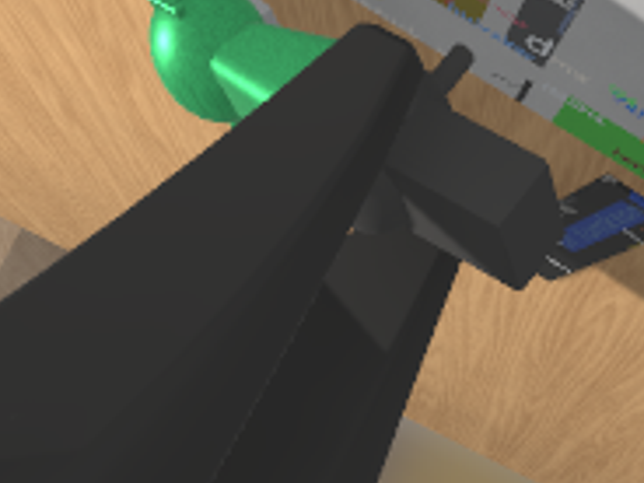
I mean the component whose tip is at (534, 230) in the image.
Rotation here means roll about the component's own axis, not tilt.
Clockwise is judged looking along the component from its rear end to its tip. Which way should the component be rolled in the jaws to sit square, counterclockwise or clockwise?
Clockwise
